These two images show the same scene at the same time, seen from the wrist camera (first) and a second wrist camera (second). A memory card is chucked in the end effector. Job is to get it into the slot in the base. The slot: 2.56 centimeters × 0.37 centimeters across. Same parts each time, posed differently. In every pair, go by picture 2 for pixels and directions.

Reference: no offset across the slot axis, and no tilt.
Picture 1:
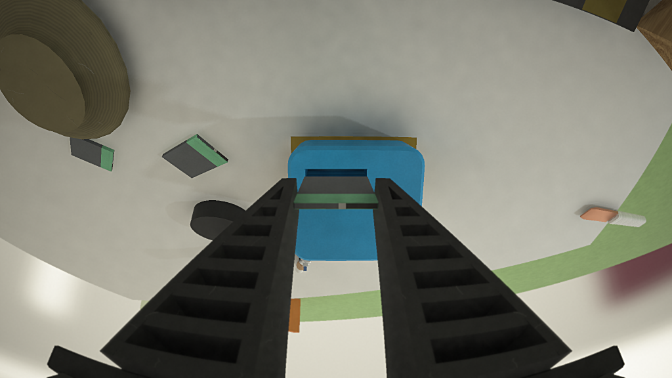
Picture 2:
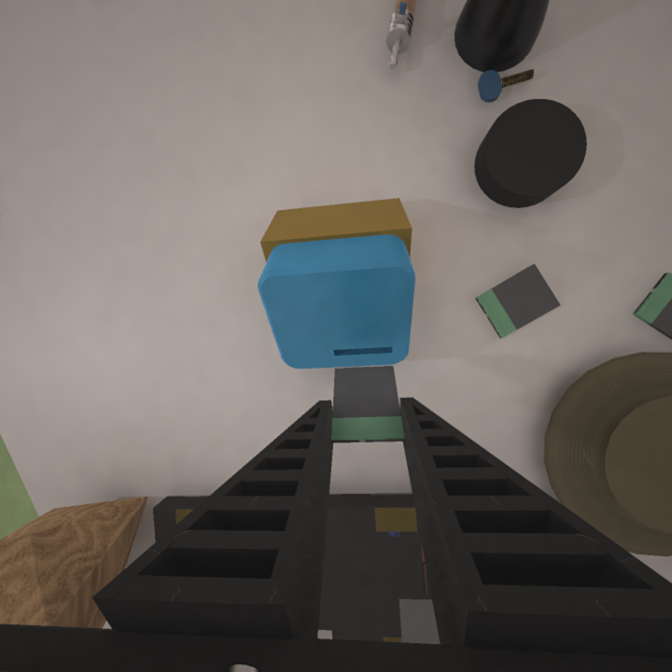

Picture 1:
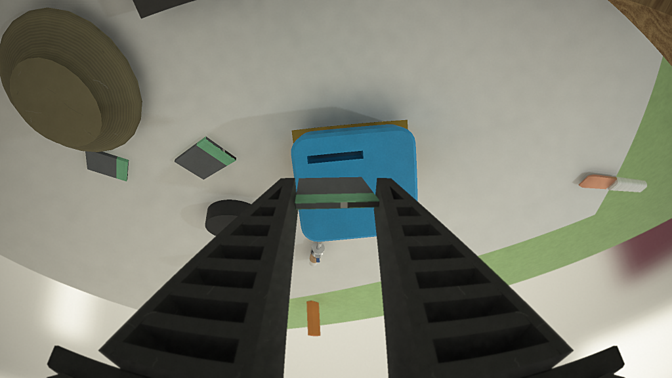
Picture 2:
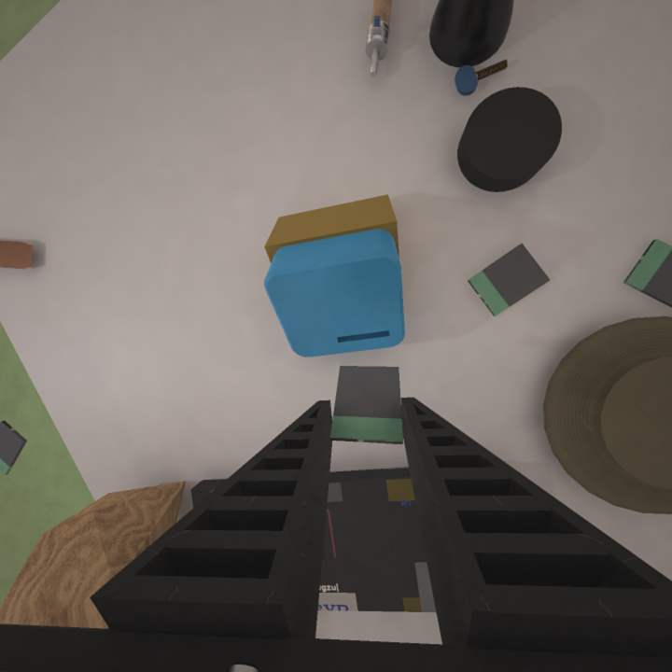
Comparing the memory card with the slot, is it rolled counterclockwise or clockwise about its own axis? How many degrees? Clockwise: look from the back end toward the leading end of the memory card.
Clockwise, 6°
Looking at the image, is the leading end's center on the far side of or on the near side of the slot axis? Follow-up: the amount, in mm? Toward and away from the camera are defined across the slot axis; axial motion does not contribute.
Near side, 4.8 mm
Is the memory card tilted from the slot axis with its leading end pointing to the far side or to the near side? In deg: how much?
Near side, 1°
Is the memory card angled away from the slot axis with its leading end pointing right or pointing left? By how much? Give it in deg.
Right, 5°
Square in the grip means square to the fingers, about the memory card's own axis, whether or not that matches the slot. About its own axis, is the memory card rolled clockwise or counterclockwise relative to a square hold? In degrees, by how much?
0°
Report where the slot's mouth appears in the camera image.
(362, 336)
